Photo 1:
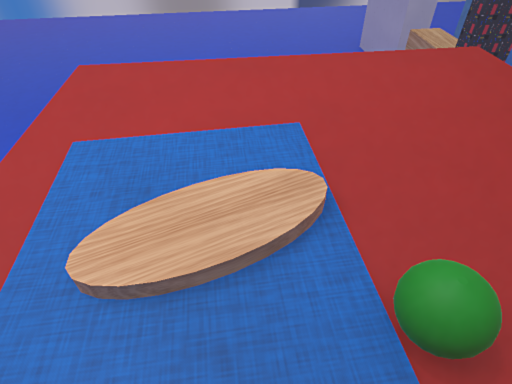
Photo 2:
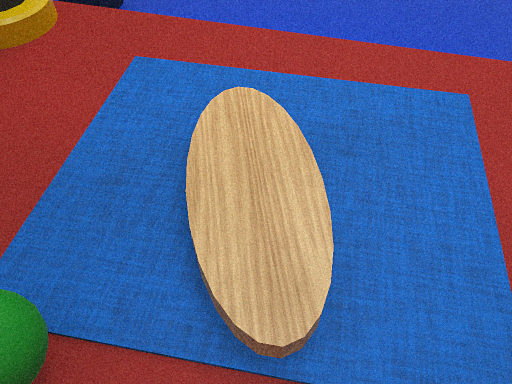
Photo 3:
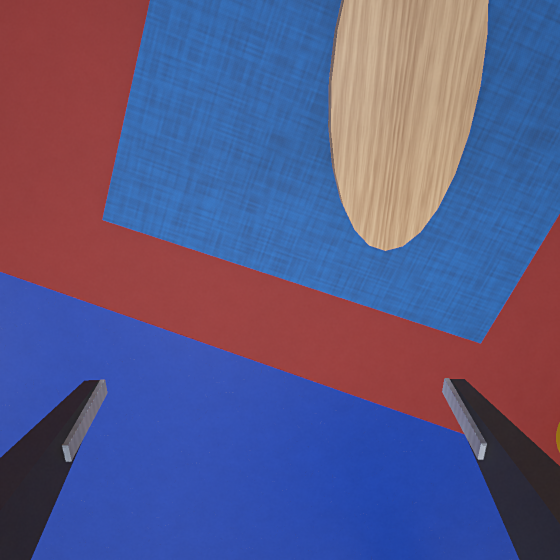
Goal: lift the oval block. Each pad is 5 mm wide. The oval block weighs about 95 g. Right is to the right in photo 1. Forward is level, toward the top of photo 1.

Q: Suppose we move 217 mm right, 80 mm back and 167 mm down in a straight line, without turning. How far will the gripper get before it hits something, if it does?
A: About 238 mm
